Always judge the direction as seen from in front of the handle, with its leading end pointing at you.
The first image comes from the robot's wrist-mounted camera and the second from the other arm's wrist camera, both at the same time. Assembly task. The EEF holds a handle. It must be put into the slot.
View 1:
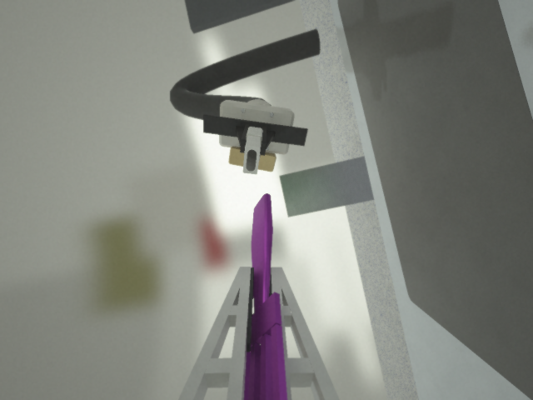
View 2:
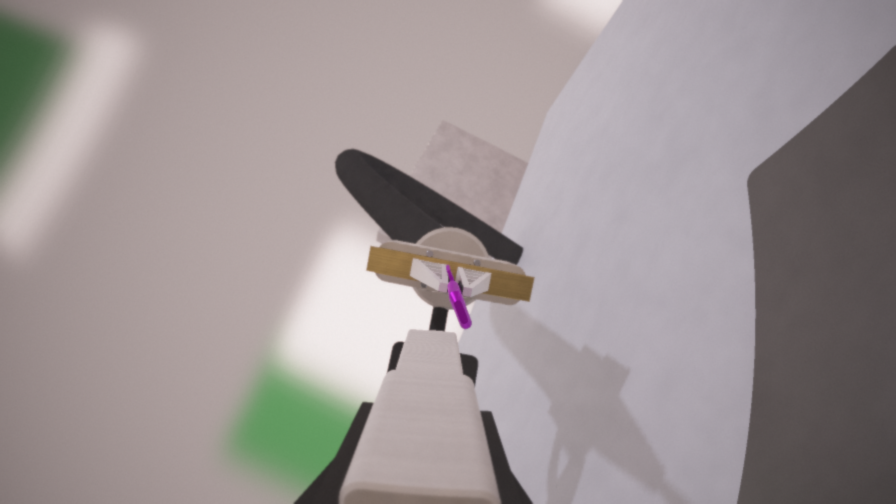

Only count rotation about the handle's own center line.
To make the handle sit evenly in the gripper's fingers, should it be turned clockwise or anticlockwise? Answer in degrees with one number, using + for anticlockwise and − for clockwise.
-32
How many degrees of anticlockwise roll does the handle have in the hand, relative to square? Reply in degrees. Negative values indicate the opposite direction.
32
